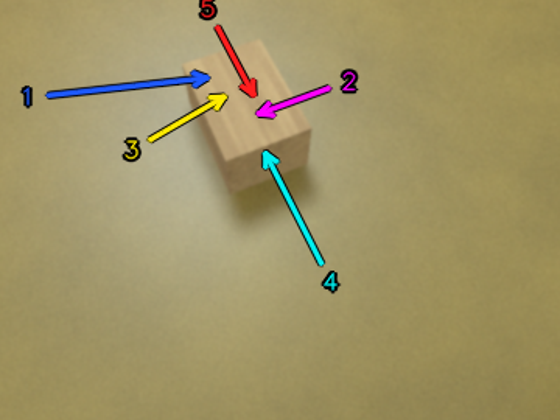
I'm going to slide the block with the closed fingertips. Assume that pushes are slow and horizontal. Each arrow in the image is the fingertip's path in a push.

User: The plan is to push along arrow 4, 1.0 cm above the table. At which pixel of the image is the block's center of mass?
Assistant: (245, 114)

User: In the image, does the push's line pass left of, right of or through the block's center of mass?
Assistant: Through it

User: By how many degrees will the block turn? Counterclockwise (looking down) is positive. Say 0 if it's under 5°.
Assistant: 0
